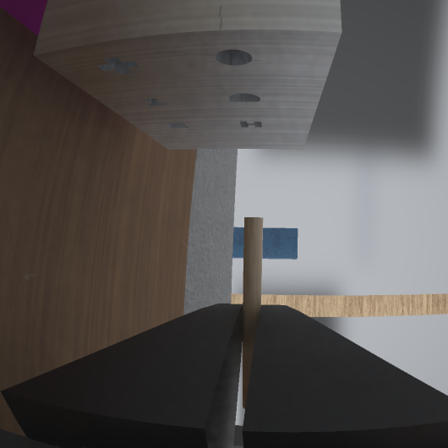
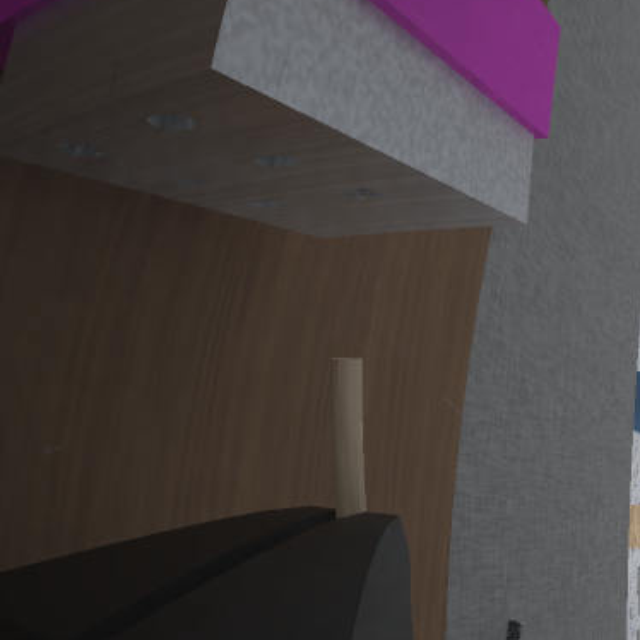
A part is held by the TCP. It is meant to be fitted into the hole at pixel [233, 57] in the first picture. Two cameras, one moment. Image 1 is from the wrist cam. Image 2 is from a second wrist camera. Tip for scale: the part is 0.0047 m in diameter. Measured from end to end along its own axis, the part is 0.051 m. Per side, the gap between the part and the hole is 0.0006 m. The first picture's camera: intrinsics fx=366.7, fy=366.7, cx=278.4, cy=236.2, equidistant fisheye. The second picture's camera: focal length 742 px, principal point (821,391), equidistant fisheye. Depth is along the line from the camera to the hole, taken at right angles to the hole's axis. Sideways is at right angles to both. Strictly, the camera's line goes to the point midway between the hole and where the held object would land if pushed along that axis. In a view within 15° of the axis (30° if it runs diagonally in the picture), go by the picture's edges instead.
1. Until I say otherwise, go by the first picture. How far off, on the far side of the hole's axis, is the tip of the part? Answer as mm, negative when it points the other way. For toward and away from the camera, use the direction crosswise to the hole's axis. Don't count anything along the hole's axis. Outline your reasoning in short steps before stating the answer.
The first picture: tip at (253,217), hole at (233,57)
The second picture: tip at (346,358), hole at (172,122)
Let g be the gap along the axis, d the offset away from the first picture's camera, and s the offset to the right in the first picture
s ≈ 4.9 mm
In the first picture it looks 37.7 mm out along the axis: 0.9 g + 0.44 d - 0.02 s = 37.7
In the second picture it looks 29.5 mm across the axis (right is positive): 0.72 d + 0.69 s = 29.5
Solving: g = 24.3 mm, d = 36.3 mm
Final answer: 36.3
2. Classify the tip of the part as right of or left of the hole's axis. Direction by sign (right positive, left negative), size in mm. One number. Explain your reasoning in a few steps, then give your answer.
Tip at (253,217), hole at (233,57)
Gap along the axis ≈ 24.4 mm
Pushed straight in, it lands at (256,121)
Its miss has a component of 23.9 px right
Scale that way ≈ 4.88 px/mm
Offset = 23.9 / 4.88 = 4.9 mm
Final answer: 4.9
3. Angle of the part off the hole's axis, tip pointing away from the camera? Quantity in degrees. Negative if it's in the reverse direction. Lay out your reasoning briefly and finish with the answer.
If it were straight, the part would be seen about 89° from end-on
It's seen about 90° from end-on
Its back end leans 90 - 89 = 1° farther from the camera, so its tip points closer to the camera
Final answer: -1
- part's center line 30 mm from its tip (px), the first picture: (251,335)
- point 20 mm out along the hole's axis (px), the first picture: (228,181)
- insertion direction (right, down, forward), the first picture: [0.02, -1.00, -0.03]
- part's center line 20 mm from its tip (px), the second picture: (350,498)
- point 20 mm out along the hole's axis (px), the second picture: (150,311)
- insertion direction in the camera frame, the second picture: [0.02, -1.00, -0.03]
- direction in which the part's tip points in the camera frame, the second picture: [0.03, -1.00, -0.04]
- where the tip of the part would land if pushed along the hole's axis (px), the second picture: (357,188)
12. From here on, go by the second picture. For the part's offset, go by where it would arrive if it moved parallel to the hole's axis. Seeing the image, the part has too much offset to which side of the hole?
The right
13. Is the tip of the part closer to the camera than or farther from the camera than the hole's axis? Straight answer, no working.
farther
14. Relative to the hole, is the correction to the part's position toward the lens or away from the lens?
Toward the lens
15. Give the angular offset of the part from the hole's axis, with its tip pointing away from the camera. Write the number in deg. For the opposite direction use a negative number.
-1
